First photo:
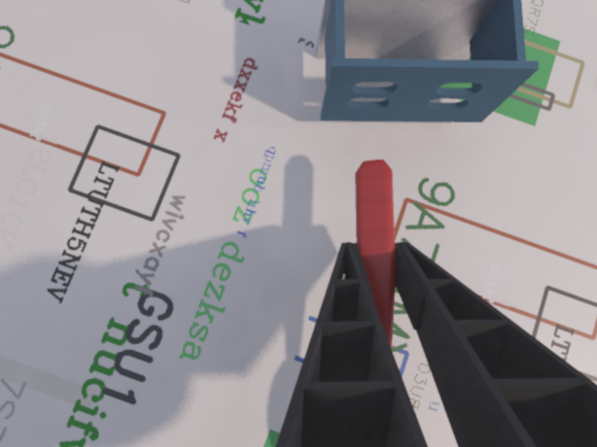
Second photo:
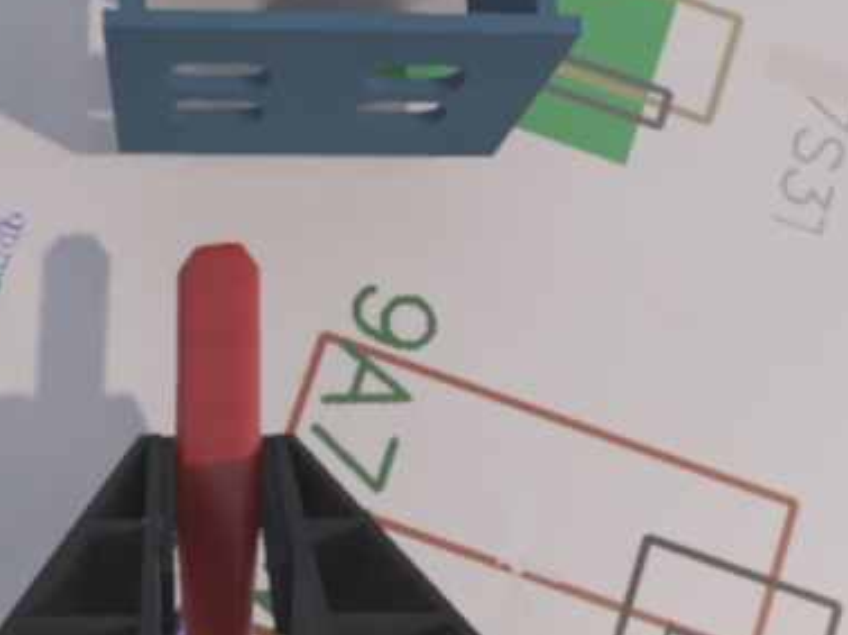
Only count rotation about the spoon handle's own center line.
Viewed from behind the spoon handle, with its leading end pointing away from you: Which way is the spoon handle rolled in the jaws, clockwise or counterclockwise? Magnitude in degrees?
counterclockwise, 20.6°
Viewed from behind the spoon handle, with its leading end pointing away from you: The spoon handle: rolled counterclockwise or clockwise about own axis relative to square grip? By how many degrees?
counterclockwise, 20.6°
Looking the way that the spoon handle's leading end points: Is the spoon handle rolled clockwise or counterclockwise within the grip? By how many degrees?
counterclockwise, 20.6°
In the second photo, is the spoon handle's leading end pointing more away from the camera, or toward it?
away
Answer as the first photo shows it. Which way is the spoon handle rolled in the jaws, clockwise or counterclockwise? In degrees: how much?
counterclockwise, 20.6°
